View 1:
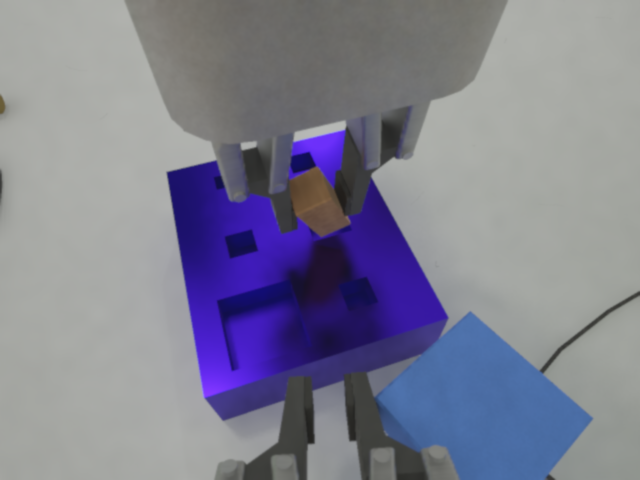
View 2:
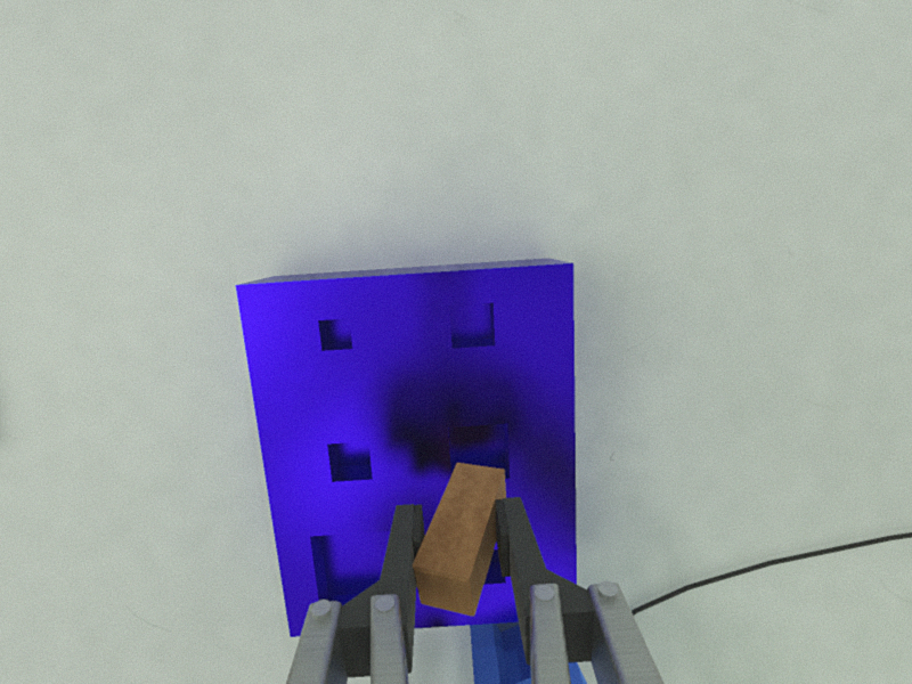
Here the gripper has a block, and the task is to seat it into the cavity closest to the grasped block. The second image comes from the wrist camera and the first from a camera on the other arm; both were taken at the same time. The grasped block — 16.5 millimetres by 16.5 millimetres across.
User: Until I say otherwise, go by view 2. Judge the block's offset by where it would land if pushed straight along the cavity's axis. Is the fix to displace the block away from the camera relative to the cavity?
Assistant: No
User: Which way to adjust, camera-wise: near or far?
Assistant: Near.
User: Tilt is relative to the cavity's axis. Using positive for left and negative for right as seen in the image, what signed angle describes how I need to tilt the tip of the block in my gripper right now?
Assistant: 22°
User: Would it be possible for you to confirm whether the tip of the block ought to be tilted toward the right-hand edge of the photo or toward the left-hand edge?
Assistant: It ought to be tilted toward the left-hand edge.
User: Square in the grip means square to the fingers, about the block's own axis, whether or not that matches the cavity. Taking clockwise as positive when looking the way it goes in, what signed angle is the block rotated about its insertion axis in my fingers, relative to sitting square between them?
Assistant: -3°
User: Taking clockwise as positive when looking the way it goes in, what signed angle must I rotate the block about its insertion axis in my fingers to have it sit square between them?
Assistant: 3°
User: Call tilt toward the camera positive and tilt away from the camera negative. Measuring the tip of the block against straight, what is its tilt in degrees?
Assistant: +16°
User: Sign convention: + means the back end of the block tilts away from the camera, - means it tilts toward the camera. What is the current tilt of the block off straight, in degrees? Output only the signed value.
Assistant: +16
